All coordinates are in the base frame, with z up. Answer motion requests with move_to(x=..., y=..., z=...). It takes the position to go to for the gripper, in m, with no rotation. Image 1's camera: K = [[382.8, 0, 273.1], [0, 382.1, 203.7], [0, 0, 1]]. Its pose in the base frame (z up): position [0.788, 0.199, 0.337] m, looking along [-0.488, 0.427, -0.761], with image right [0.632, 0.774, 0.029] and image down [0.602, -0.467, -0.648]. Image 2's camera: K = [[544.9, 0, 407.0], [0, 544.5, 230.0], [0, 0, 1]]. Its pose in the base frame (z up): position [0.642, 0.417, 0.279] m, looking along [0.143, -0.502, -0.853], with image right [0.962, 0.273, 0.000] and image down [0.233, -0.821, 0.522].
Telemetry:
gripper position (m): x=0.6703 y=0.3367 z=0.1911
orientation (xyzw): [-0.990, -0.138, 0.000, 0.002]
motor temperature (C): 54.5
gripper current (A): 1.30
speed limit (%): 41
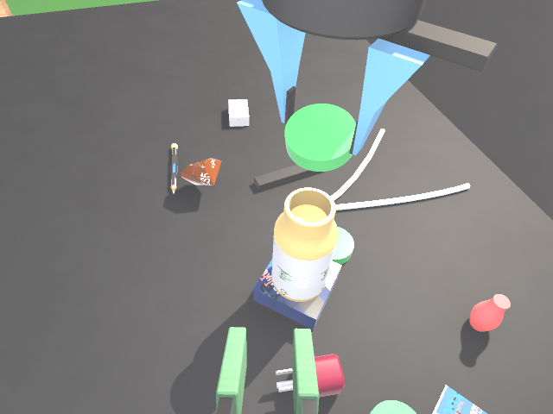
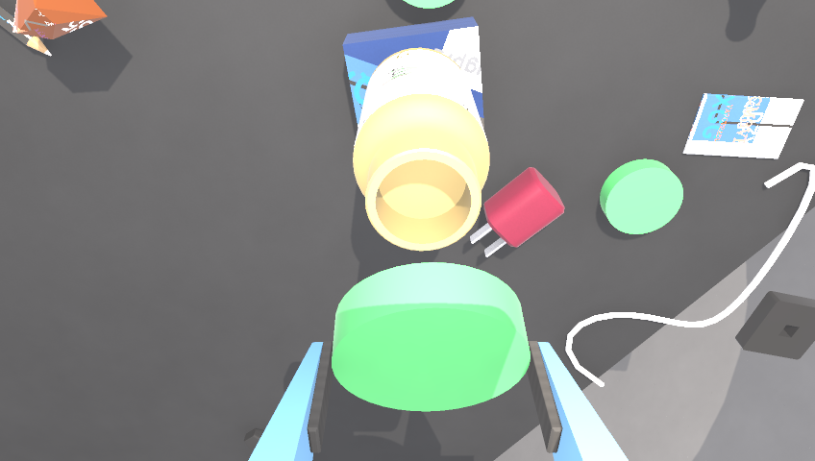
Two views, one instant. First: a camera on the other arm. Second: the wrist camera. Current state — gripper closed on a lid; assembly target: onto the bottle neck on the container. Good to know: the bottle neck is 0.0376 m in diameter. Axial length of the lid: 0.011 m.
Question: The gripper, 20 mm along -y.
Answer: move_to(x=0.6703, y=0.3167, z=0.1911)

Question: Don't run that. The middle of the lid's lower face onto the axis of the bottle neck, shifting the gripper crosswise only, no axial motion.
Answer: move_to(x=0.6709, y=0.3356, z=0.1911)
